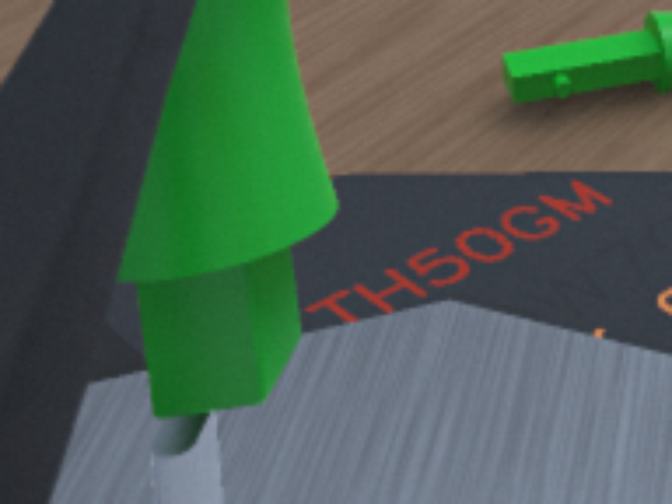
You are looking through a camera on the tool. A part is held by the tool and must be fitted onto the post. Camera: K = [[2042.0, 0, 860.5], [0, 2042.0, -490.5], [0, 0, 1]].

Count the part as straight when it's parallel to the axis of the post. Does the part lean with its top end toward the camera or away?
away
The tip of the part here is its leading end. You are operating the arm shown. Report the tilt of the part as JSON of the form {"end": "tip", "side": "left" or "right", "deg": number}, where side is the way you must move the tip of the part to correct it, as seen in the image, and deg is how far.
{"end": "tip", "side": "left", "deg": 3}
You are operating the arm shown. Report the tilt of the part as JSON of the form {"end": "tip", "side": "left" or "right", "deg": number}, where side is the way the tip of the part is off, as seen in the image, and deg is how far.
{"end": "tip", "side": "right", "deg": 3}
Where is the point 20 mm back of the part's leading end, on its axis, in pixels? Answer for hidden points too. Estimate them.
x=194, y=92
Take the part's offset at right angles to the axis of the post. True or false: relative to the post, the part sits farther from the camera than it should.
True
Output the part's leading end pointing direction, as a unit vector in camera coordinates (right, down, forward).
[0.13, 0.99, -0.01]
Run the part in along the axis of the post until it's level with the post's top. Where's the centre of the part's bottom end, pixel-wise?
x=232, y=401
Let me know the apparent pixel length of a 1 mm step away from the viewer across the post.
8.8
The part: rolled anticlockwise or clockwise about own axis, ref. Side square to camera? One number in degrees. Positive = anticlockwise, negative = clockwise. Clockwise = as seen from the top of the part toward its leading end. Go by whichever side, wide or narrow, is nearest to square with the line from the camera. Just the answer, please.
-17
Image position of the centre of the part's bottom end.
x=230, y=378
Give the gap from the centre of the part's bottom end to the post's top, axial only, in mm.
1.7 mm
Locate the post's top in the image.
x=182, y=423
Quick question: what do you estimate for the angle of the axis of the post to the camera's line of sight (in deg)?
56°
